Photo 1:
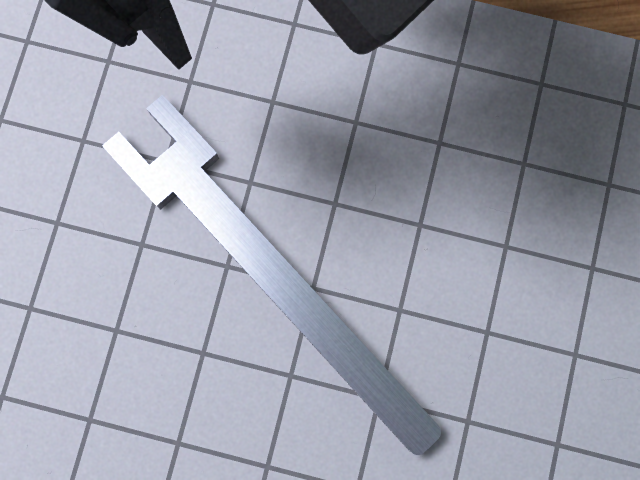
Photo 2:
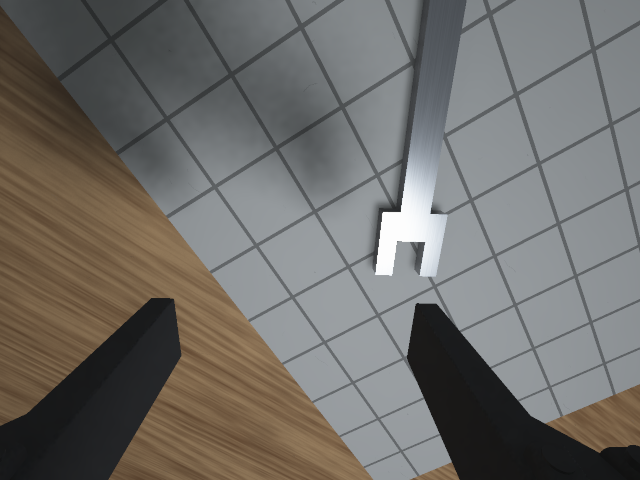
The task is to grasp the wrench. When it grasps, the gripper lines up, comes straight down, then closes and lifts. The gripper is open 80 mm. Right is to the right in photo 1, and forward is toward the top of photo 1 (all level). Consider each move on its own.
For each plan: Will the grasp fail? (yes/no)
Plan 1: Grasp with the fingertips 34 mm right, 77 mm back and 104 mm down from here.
yes
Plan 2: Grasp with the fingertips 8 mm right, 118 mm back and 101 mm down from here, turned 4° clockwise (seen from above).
no
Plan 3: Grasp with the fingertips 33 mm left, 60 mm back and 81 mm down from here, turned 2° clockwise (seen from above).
yes
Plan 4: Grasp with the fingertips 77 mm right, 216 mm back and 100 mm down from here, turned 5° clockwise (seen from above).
yes
